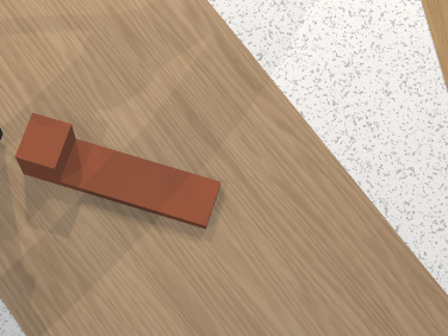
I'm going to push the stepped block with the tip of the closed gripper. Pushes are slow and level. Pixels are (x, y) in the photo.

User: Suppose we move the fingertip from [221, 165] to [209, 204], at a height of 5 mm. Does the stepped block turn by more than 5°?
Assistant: Yes

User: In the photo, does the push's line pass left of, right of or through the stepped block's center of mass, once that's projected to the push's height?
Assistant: Right of it

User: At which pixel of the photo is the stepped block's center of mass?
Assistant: [91, 165]

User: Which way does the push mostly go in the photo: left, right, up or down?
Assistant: down
